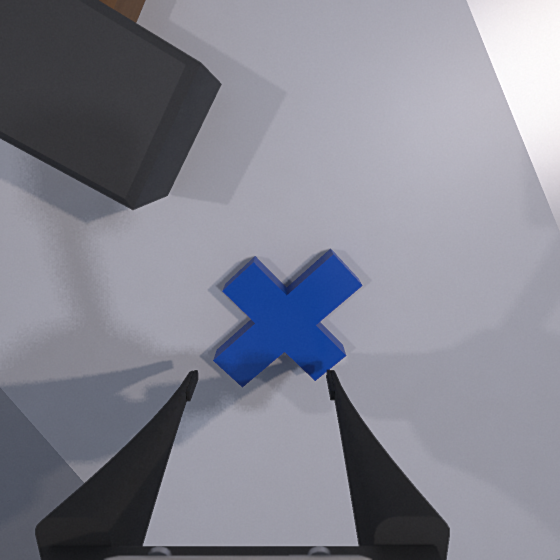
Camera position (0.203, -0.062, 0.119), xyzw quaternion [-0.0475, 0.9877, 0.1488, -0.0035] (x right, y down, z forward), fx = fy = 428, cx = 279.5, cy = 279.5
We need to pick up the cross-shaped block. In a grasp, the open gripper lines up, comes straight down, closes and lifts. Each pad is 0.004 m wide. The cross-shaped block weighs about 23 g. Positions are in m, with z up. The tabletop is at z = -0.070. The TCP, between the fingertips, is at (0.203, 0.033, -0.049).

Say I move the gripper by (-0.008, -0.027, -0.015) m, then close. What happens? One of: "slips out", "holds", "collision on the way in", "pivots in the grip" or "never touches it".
holds

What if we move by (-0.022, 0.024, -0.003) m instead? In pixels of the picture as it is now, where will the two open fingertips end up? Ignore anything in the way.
(246, 421) and (367, 420)

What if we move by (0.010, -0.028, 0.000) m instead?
(177, 313) and (310, 312)

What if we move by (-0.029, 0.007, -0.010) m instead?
(264, 381) and (383, 381)

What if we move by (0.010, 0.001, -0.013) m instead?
(183, 359) and (302, 358)

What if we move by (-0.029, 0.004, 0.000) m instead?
(263, 388) and (390, 388)

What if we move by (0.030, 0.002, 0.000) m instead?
(131, 372) and (258, 371)
